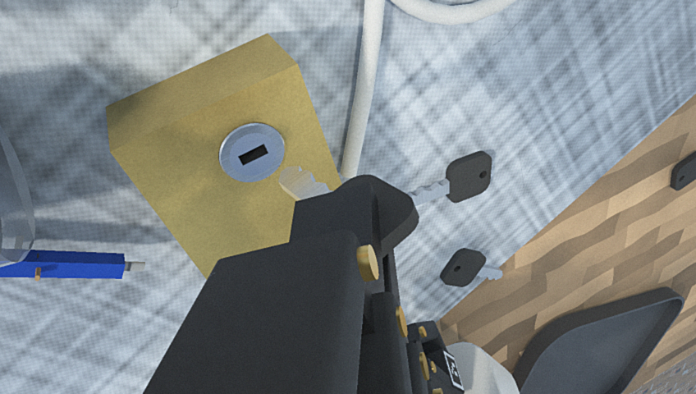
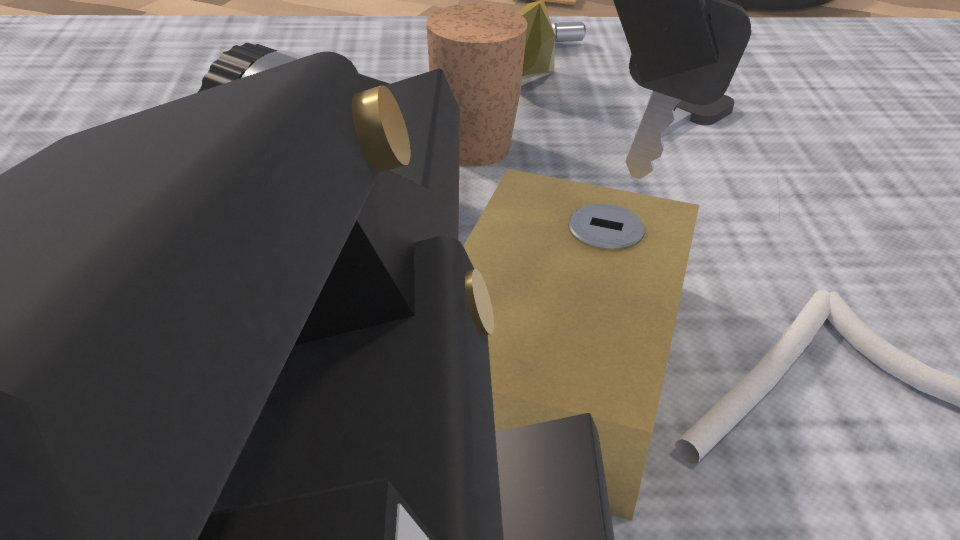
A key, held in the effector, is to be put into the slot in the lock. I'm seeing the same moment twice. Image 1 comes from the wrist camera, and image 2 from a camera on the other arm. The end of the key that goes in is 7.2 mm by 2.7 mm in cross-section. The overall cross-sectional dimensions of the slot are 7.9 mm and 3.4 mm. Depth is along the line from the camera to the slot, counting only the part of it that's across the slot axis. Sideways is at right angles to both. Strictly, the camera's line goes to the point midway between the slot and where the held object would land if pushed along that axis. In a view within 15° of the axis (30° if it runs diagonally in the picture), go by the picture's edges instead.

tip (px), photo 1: (286, 173)
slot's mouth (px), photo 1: (253, 154)
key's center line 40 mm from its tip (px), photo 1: (379, 240)
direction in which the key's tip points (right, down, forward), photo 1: [-0.54, -0.36, 0.76]
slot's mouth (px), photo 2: (606, 224)
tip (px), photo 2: (636, 175)
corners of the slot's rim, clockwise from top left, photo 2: (592, 217), (623, 223), (621, 231), (589, 224)
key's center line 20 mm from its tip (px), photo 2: (668, 96)
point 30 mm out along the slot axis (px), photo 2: (622, 113)
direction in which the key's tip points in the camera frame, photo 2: [-0.24, 0.79, 0.57]
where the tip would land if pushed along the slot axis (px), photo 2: (627, 227)
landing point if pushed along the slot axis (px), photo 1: (269, 145)
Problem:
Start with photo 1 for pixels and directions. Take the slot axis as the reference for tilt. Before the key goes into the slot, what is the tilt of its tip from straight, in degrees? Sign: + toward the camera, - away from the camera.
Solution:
-6°
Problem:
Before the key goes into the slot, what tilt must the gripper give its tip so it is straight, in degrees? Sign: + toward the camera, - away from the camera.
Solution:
+6°
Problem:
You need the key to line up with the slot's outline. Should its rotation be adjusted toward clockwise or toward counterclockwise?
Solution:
It should be adjusted toward clockwise.
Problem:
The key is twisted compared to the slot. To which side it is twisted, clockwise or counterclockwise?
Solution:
Counterclockwise
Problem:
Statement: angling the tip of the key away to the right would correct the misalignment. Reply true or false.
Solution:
true
